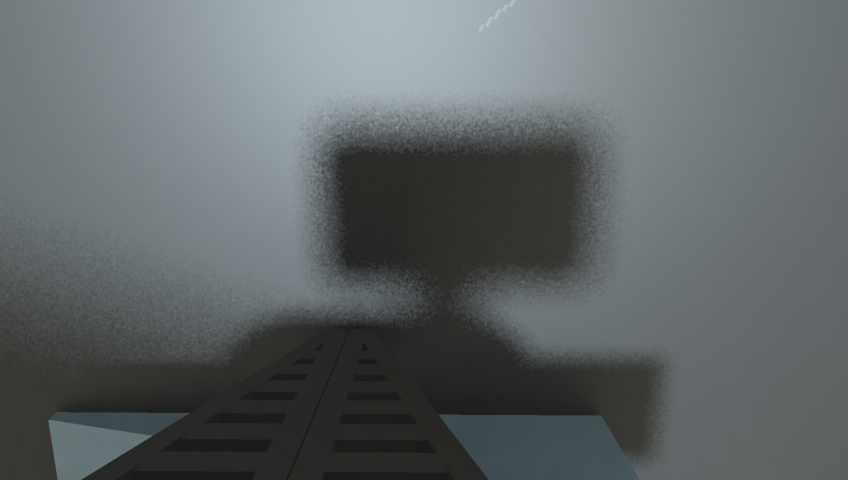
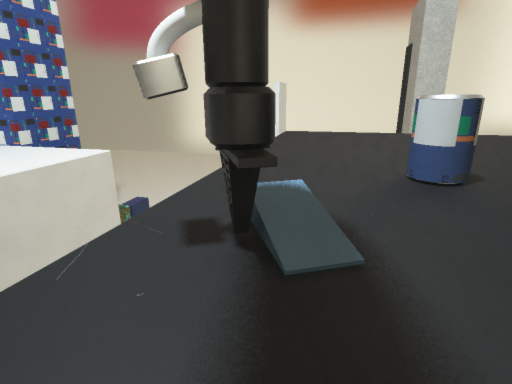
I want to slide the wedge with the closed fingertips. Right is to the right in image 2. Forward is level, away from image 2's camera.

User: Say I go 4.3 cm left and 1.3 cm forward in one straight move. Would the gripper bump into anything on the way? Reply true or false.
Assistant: false
